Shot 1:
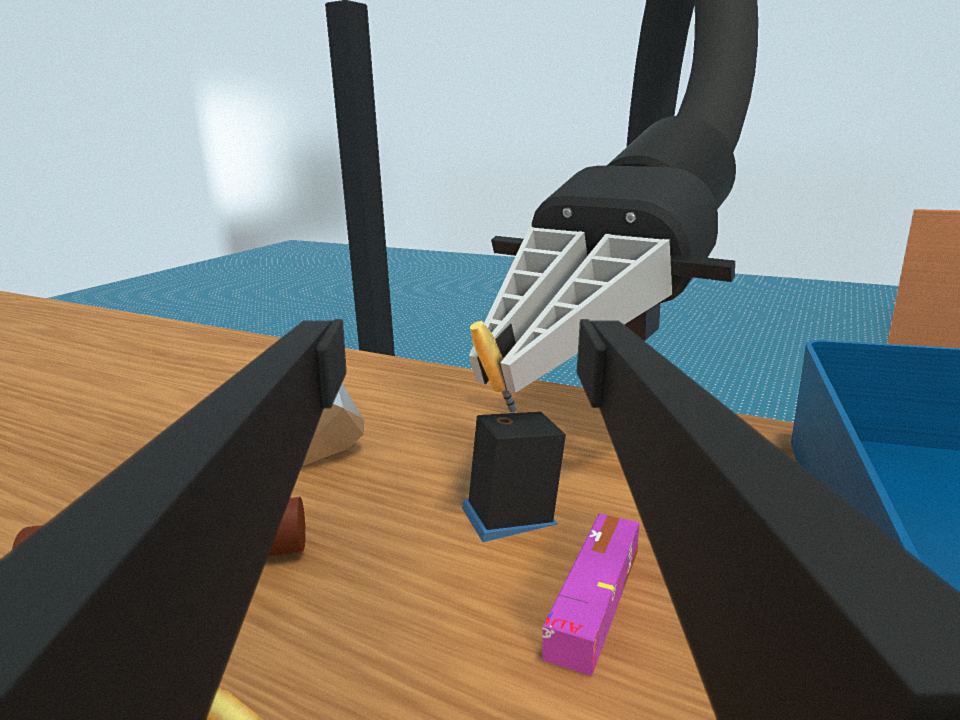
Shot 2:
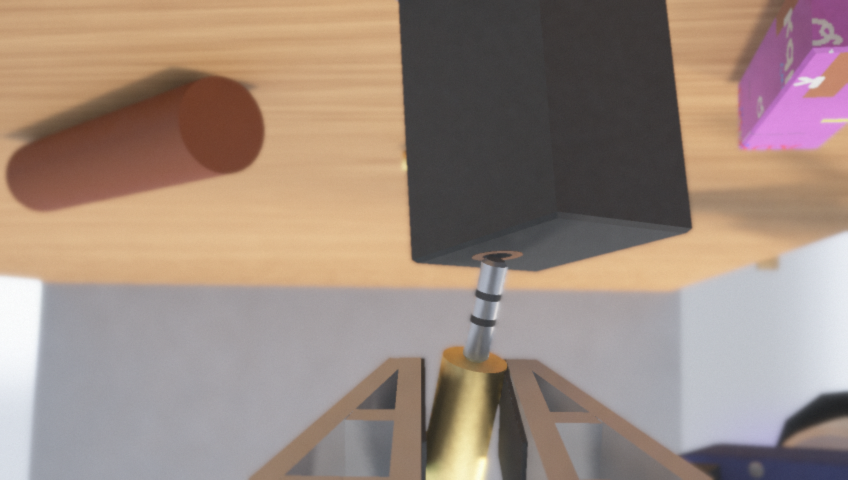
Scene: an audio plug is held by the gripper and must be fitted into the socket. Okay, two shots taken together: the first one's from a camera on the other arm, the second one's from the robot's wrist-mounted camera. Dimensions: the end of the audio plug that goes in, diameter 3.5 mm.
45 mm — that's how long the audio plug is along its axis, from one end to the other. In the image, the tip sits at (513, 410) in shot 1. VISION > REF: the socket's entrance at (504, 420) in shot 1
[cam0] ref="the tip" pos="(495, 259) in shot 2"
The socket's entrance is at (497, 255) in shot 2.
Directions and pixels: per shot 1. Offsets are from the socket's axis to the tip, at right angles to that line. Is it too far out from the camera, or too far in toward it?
Too far out from the camera, 7.6 mm.

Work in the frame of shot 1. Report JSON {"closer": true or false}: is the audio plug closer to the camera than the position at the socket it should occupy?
{"closer": false}

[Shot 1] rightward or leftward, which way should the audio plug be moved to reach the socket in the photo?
leftward

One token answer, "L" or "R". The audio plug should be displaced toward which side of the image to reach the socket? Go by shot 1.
L

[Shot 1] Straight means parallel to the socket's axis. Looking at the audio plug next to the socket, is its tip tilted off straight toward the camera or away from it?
Its tip is tilted off away from the camera.

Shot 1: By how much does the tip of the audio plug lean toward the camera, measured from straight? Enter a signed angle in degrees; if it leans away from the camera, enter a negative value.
-16.4°

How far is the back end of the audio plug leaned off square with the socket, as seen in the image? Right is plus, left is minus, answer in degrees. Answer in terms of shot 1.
-24.6°

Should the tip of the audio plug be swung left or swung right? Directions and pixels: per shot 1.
It should be swung left.
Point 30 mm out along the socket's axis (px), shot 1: (512, 353)
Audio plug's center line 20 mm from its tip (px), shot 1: (497, 374)
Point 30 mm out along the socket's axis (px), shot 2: (512, 477)
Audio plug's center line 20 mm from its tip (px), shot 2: (466, 399)
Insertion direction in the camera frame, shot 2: [-0.05, -0.98, 0.20]
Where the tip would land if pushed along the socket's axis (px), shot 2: (494, 244)
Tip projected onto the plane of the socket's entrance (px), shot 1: (513, 415)
